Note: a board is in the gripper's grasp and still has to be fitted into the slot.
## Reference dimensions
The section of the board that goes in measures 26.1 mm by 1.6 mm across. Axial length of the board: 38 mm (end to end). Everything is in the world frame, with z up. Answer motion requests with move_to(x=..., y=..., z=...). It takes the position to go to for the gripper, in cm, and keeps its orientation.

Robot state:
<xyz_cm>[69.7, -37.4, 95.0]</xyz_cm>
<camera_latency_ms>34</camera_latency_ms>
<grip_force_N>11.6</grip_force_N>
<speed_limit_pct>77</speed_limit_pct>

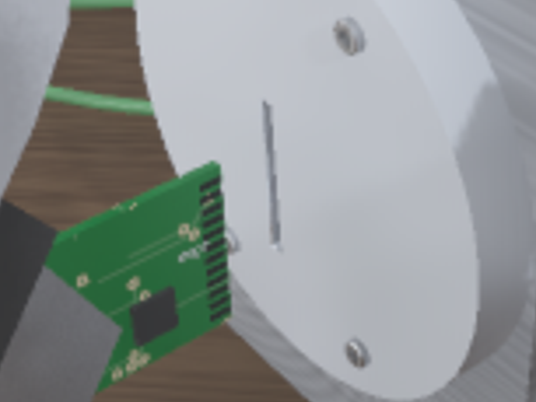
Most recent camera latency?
34 ms
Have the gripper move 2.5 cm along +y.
move_to(x=69.7, y=-34.9, z=95.0)
